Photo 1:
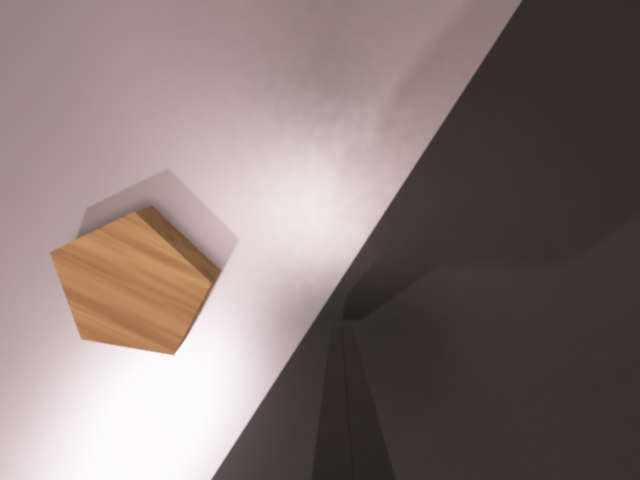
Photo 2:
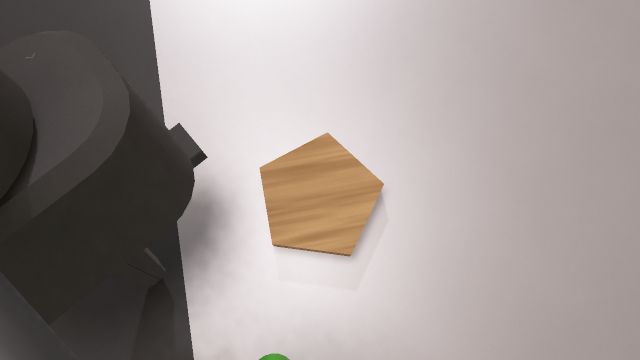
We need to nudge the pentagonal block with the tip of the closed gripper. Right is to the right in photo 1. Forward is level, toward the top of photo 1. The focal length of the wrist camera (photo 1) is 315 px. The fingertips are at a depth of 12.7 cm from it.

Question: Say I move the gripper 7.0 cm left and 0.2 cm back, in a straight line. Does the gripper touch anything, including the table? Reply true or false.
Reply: true
